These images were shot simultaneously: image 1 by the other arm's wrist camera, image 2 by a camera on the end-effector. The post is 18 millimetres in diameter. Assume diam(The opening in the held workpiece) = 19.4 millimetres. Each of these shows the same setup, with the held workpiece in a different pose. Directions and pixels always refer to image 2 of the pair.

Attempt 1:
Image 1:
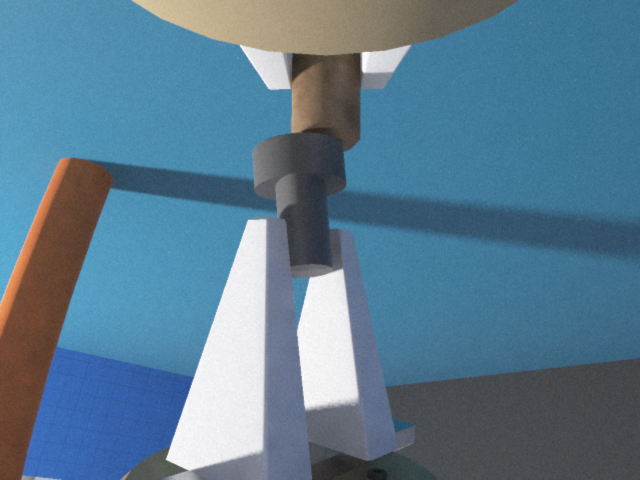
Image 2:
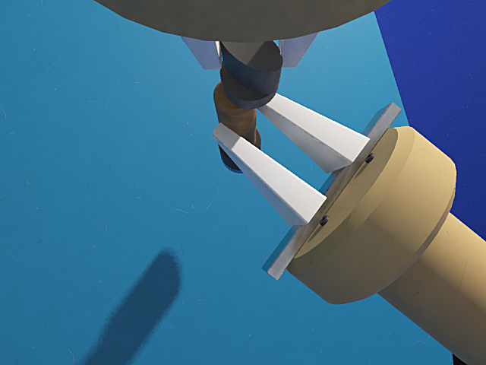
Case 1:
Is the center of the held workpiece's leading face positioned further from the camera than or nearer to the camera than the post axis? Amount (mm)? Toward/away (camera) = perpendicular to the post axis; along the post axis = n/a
3.9 mm further

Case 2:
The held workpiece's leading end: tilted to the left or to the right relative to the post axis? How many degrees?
0.0°

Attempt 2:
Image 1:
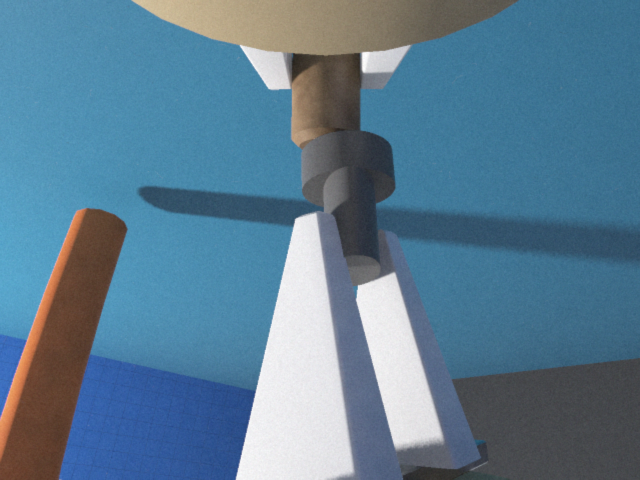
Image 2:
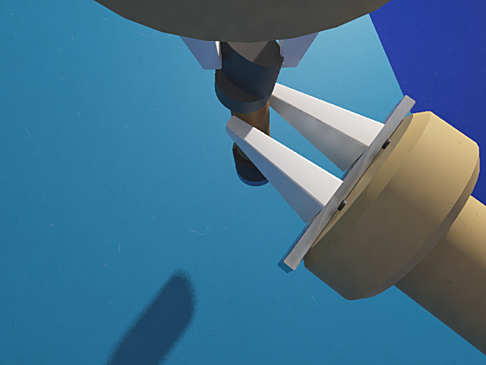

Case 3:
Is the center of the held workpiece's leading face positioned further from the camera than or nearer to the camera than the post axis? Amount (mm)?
5.5 mm nearer

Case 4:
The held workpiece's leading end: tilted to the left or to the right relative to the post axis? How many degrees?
8.4° left
